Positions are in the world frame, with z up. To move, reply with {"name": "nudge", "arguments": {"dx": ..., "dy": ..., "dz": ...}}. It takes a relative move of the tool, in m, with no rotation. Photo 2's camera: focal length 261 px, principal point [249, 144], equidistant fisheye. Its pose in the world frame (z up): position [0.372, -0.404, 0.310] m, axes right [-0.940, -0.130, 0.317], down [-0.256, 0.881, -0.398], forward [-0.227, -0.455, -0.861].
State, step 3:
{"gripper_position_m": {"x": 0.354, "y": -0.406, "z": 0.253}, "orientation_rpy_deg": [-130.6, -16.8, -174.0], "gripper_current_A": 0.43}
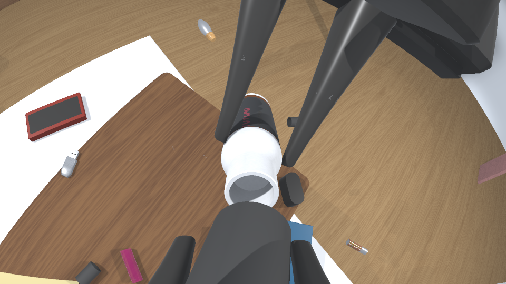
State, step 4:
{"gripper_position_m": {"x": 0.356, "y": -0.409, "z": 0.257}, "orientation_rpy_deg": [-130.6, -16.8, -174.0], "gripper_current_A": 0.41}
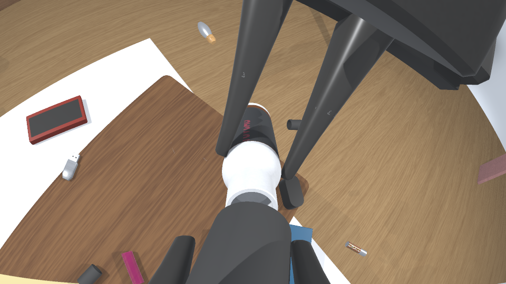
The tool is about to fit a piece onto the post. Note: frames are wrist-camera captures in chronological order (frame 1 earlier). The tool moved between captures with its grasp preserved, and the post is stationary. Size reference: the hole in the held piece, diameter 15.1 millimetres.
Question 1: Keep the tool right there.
{"name": "nudge", "arguments": {"dx": 0.000, "dy": 0.000, "dz": 0.000}}
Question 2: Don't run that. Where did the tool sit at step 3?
{"x": 0.354, "y": -0.406, "z": 0.253}
